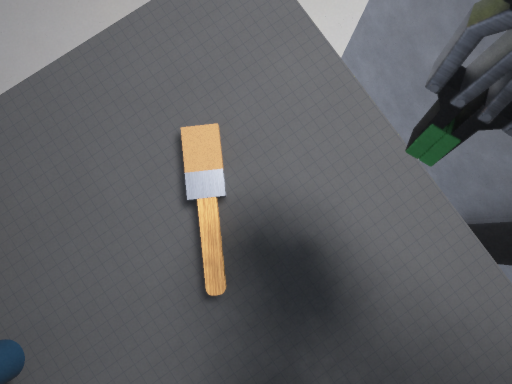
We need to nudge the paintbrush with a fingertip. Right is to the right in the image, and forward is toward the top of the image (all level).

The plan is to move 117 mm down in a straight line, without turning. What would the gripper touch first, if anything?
Nothing
